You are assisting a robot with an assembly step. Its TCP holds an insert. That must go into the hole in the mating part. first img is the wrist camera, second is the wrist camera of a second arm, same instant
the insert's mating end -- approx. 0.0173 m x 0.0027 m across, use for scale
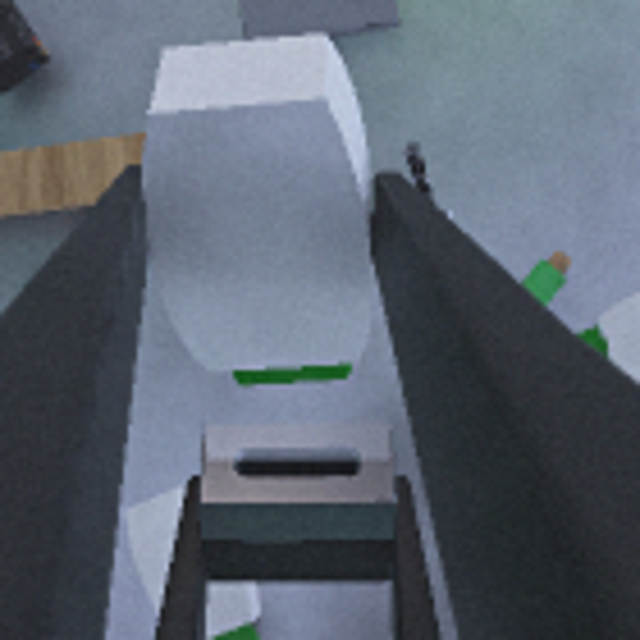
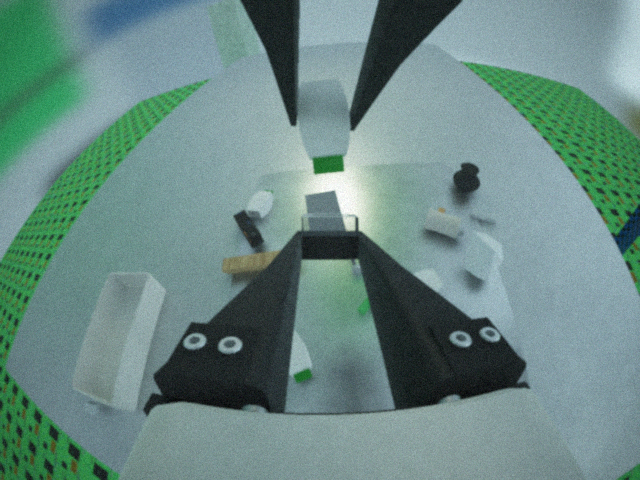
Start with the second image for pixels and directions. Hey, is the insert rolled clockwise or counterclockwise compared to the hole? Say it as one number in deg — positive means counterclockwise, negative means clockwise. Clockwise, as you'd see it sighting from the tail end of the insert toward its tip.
-1

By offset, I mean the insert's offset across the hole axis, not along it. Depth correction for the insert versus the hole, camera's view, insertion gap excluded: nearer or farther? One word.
farther

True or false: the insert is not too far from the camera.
True

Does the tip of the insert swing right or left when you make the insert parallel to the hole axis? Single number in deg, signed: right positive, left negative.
-6

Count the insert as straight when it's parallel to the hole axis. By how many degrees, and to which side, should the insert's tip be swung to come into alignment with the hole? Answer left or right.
6 degrees, left

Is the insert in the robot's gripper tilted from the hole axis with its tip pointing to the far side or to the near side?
Near side

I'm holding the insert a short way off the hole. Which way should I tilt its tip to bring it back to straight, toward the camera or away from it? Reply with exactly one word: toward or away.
away
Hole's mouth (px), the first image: (297, 462)
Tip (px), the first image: (292, 376)
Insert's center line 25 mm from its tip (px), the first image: (270, 248)
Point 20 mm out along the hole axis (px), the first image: (295, 382)
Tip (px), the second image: (329, 173)
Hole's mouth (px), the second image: (329, 215)
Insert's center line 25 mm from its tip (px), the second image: (324, 129)
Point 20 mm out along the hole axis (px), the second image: (329, 180)
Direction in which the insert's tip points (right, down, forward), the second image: [0.10, 0.98, 0.16]
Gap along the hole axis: 23.8 mm
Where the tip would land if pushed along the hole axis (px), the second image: (329, 215)
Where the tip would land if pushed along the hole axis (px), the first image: (295, 472)
